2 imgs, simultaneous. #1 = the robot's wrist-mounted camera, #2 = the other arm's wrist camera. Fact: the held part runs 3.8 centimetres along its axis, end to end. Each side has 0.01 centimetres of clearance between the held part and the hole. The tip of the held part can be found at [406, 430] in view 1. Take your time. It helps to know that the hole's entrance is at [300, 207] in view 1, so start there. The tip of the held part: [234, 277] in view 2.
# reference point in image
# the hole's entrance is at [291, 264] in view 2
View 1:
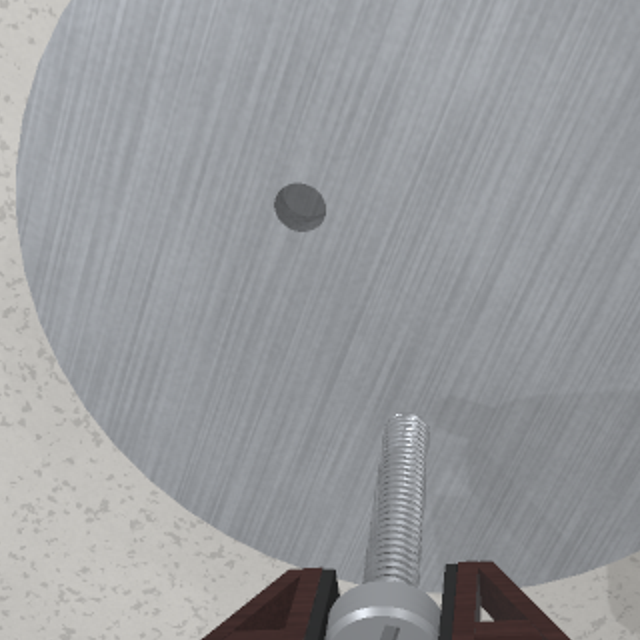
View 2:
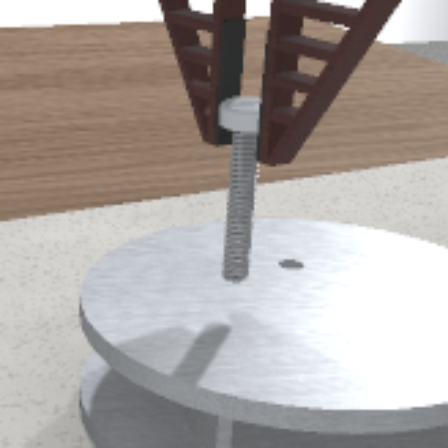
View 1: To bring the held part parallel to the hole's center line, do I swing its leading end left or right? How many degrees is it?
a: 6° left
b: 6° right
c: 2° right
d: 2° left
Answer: c

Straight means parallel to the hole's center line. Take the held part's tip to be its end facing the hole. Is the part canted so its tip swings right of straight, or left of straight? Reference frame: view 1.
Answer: Left

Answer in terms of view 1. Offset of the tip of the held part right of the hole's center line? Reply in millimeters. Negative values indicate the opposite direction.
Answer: 20.4

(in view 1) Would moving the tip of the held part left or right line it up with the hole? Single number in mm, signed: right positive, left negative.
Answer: -20.4

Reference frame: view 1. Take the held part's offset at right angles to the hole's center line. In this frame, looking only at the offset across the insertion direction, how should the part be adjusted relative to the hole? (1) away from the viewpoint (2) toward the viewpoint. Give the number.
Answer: 2

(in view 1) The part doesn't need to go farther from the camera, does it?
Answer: No, it doesn't.
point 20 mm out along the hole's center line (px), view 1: [265, 276]
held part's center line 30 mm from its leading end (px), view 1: [389, 597]
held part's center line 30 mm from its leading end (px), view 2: [246, 141]
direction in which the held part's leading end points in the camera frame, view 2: [-0.02, 0.84, 0.55]
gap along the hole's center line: 6.9 mm
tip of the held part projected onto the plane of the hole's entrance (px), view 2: [232, 306]
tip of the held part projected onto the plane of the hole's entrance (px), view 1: [411, 402]
